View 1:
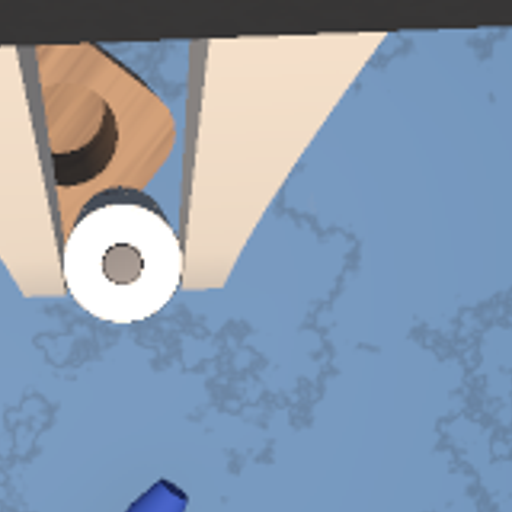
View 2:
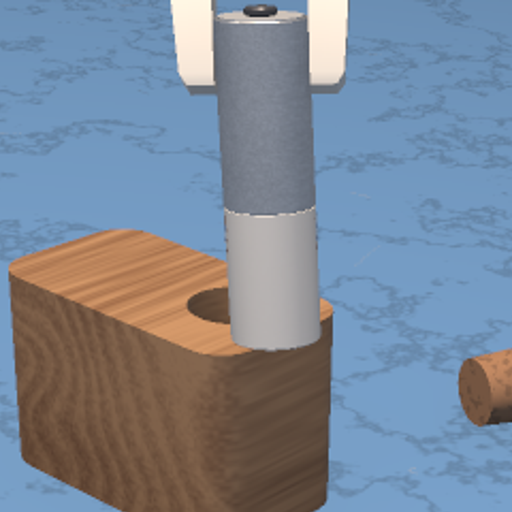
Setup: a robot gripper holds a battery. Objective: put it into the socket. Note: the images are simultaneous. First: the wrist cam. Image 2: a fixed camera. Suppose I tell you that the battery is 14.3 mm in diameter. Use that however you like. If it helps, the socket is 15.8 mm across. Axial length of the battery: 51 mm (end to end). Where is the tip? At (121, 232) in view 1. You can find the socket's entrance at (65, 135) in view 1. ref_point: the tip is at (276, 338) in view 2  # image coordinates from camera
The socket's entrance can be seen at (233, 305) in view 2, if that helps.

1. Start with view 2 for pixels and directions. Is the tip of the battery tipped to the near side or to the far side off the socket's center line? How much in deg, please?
near side, 8 deg
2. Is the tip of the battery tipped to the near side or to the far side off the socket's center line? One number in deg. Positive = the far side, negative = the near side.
-8
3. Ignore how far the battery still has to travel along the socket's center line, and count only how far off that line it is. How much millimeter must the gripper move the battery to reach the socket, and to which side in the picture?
7 mm to the left
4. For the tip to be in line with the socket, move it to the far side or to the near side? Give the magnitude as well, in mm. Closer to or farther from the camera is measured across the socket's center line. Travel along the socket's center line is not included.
far side, 16 mm
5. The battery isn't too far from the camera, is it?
No, it isn't.
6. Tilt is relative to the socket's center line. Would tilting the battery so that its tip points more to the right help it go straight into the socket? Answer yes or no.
no
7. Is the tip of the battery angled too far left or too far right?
Too far right
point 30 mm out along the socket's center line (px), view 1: (74, 166)
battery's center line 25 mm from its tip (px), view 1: (121, 246)
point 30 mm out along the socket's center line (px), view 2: (233, 130)
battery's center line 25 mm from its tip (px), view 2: (268, 182)
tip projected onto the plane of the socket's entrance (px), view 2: (276, 344)
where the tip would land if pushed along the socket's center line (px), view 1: (120, 231)
